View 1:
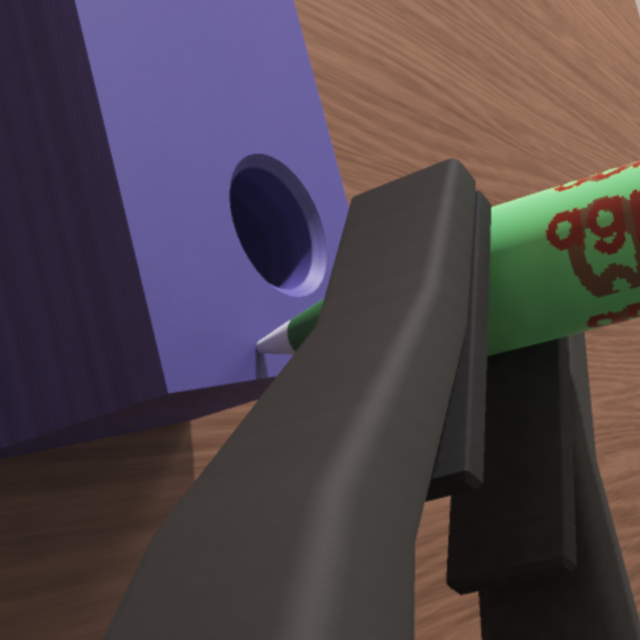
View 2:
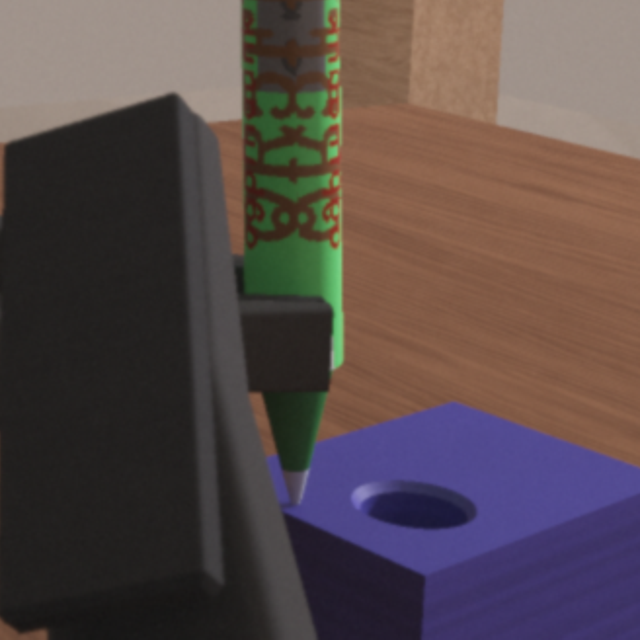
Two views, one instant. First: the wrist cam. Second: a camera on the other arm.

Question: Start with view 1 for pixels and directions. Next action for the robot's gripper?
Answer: Tilt the held marker's rear end 2° toward the top of the picture and 3° to the far side, pivoting on its leading end. Shift the held marker 11.9 mm toward the top of the picture and 12.1 mm to the far side. Then slide it straight in.
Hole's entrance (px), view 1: (281, 224)
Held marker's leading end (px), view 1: (261, 347)
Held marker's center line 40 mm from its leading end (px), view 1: (610, 248)
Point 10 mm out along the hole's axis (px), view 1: (352, 196)
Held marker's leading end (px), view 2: (295, 502)
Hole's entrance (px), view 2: (414, 504)
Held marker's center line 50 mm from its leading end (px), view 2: (291, 148)
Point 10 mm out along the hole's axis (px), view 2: (418, 434)
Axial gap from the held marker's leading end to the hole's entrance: 0.2 mm
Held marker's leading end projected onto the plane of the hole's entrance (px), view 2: (295, 504)
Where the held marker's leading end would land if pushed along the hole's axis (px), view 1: (259, 347)
